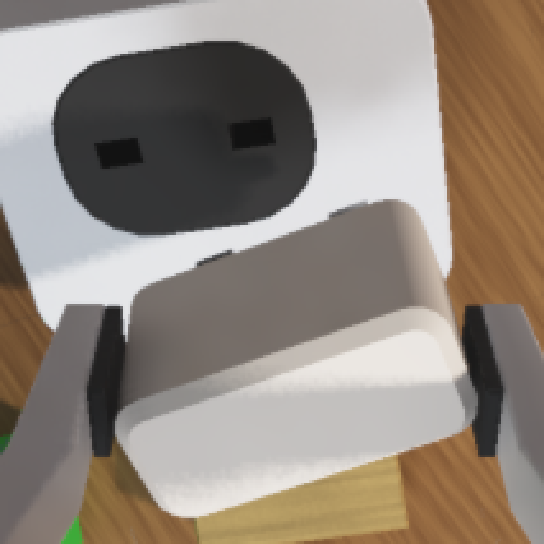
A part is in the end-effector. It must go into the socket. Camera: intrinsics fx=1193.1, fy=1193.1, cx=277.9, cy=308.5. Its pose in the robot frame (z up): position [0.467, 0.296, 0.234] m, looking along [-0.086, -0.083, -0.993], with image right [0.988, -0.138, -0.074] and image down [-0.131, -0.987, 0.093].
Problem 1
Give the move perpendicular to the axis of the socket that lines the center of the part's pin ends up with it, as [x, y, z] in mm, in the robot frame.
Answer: [-14.6, 8.1, 5.0]
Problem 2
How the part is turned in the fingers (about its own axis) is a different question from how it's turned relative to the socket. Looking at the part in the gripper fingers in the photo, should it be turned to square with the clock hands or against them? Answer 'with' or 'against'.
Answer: with
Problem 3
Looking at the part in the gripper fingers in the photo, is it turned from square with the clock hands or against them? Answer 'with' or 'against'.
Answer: against
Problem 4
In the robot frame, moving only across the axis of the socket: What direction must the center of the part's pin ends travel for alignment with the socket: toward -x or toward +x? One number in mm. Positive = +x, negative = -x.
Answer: -15
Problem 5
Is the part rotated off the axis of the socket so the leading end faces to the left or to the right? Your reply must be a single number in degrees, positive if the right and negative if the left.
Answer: -0.9
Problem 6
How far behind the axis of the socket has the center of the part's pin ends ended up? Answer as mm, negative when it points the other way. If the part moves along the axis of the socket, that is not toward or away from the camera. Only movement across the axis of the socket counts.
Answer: 6
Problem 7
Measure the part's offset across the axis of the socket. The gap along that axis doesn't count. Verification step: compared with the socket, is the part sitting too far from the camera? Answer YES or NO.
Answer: YES
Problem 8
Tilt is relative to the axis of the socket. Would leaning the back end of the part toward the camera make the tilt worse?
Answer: Yes
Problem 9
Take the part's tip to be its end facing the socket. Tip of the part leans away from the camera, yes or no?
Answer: Yes
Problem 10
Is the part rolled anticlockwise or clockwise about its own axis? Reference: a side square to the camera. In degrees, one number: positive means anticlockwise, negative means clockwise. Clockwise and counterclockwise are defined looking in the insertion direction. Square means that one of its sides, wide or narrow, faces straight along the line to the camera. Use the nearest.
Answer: 18.4
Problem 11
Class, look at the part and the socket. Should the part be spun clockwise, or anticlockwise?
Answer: clockwise
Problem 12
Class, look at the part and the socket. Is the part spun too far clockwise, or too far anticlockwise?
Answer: anticlockwise
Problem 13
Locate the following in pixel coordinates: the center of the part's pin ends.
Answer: [284, 239]
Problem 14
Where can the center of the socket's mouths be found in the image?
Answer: [185, 143]
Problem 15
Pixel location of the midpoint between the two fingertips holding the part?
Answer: [293, 336]
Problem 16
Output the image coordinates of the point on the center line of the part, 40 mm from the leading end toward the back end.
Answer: [295, 397]
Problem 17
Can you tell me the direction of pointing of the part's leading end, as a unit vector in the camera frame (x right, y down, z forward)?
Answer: [-0.03, -0.55, 0.84]
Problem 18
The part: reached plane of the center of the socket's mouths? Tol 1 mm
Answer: no
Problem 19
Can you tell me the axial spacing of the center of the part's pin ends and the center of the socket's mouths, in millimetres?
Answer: 18 mm
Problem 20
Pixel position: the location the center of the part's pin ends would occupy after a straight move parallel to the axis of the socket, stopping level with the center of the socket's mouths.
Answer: [282, 181]
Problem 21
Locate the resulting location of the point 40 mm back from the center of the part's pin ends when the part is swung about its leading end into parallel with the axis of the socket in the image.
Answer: [288, 412]
